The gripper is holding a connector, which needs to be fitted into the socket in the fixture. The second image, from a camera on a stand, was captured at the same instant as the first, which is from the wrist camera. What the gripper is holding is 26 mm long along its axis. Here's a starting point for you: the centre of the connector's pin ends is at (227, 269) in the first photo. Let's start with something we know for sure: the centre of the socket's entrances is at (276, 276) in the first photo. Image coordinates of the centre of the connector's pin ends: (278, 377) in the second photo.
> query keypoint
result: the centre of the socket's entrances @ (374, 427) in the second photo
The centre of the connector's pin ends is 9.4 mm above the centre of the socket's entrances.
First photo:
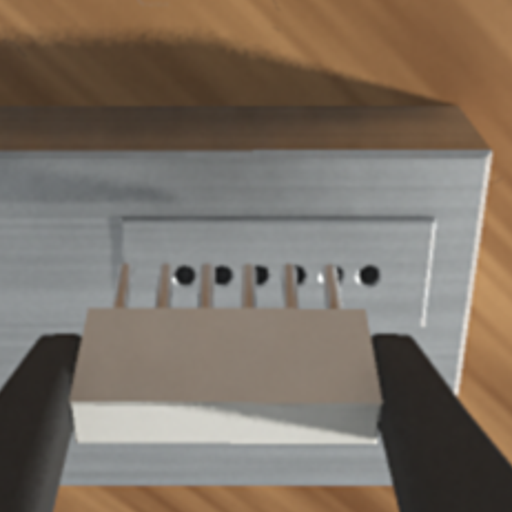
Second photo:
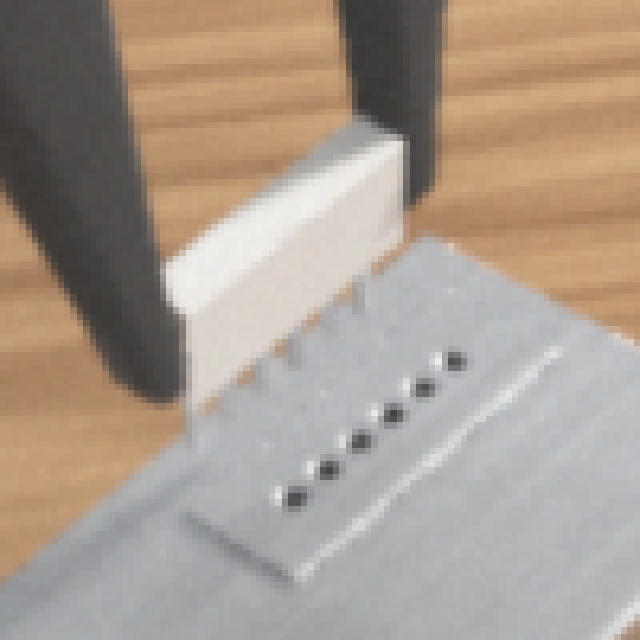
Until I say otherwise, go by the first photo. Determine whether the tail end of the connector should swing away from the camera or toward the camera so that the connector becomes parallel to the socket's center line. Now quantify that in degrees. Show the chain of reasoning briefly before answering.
Leading end at (227, 269)
20 mm back along its center line: (226, 382)
If it were straight, that would be at (227, 357)
The difference has a component of 26.8 px away from the camera
At about 7.8 px/mm, that's 26.8 / 7.8 = 3.4 mm
Its tail end leans asin(3.4 / 20) = 10° that way, so its leading end points toward the camera
Answer: 10 deg toward
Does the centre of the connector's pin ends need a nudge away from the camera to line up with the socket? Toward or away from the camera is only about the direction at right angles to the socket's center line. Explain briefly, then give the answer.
The first photo: leading end at (227, 269), socket at (276, 276)
The second photo: leading end at (278, 377), socket at (374, 427)
Let g be the gap along the axis, d the offset away from the first photo's camera, and s the offset to the right in the first photo
s ≈ -6.4 mm
In the first photo it looks -1.5 mm out along the axis: 0.47 g + 0.88 d + 0.05 s = -1.5
In the second photo it looks 6.8 mm out along the axis: 0.71 g - 0.5 d + 0.49 s = 6.8
Solving: g = 9.5 mm, d = -6.4 mm
Answer: Yes
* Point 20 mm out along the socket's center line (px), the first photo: (285, 356)
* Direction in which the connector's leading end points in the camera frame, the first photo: [0.01, -0.60, 0.80]
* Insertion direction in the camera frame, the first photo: [0.00, -0.46, 0.89]
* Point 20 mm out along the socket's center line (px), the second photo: (352, 290)
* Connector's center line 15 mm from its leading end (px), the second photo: (276, 284)
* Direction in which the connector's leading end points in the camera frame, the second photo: [-0.07, 0.58, 0.81]
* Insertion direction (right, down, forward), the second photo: [0.06, 0.67, 0.74]
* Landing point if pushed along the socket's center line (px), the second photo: (291, 440)
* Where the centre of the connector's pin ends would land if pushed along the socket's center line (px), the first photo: (227, 237)
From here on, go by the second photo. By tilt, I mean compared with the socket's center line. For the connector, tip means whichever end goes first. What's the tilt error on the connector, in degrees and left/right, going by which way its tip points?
6° left
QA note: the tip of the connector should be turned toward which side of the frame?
Right
